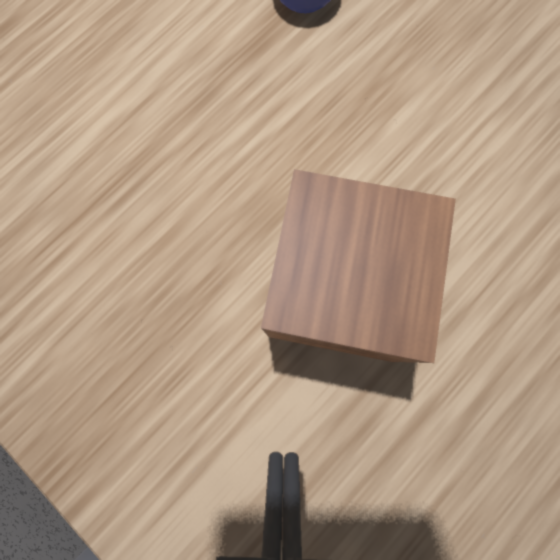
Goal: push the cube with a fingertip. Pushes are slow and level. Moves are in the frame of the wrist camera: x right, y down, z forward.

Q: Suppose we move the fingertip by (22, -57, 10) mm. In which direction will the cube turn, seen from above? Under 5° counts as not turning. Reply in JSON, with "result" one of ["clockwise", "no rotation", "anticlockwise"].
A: {"result": "no rotation"}

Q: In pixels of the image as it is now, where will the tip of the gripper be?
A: (342, 310)

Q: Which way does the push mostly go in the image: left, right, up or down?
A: up
